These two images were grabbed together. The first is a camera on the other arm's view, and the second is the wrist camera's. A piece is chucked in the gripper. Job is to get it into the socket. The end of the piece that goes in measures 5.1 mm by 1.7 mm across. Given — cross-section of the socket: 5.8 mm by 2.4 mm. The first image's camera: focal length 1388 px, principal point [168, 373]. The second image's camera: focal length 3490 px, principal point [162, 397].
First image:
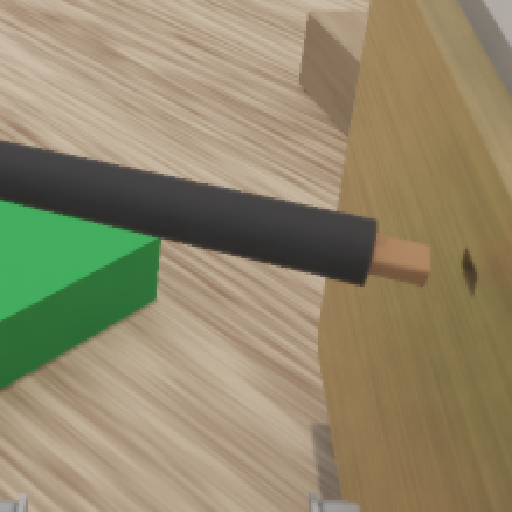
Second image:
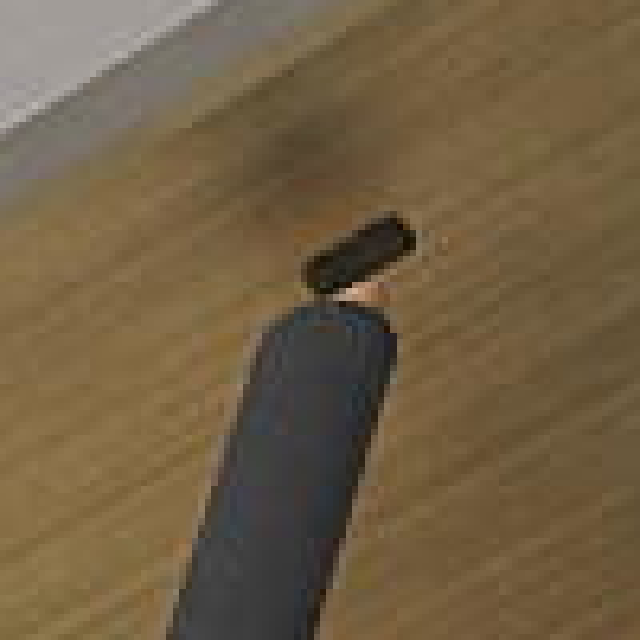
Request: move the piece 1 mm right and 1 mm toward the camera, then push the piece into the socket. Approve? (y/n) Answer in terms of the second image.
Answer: No. Tilt the piece's back end 10 degrees right, pivoting on its tip. Roll it 3 degrees counterclockwise, as seen from its back end. Then make that move, and guide it straight in.
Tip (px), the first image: [427, 266]
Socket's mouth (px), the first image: [468, 272]
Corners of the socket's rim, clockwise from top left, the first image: [465, 244], [477, 276], [472, 301], [460, 268]
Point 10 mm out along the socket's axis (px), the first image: [354, 264]
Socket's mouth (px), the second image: [358, 258]
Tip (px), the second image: [339, 310]
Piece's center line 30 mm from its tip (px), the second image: [245, 619]
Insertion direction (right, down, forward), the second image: [0.00, -0.44, 0.90]
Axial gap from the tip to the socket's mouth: 3 mm
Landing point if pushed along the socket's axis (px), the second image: [336, 281]
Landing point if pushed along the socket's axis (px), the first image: [464, 268]
